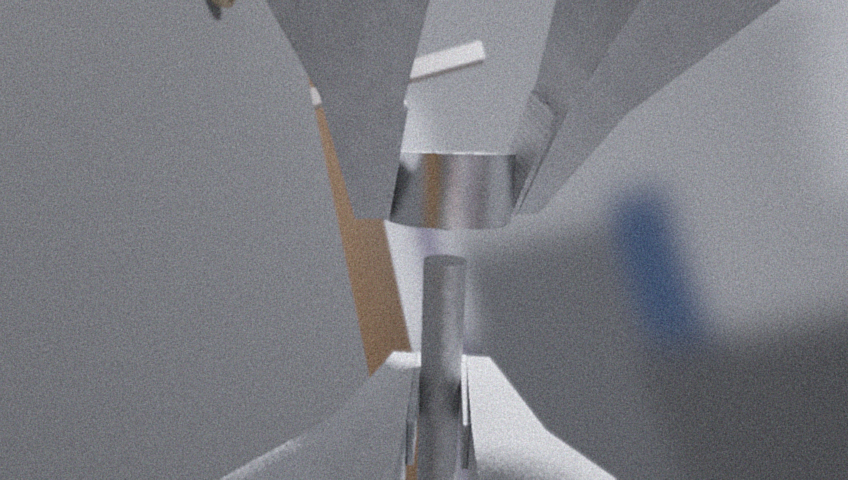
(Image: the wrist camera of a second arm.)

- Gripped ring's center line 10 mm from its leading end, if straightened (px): [448, 174]
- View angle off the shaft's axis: 74.7 degrees
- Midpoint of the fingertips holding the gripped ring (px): [445, 204]
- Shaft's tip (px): [445, 260]
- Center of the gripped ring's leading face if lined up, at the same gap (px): [446, 223]
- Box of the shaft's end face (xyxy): [423, 254, 467, 266]

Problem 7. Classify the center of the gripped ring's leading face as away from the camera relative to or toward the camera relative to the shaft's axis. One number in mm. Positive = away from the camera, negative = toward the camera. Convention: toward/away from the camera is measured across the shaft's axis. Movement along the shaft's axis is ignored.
7
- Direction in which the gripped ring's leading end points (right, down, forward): [-0.03, 0.97, 0.22]
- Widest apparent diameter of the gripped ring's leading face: 128 px
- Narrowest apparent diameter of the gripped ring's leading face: 22 px
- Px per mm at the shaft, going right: 4.6
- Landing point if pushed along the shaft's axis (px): [445, 252]
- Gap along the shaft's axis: 8 mm
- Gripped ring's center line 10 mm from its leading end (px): [448, 174]
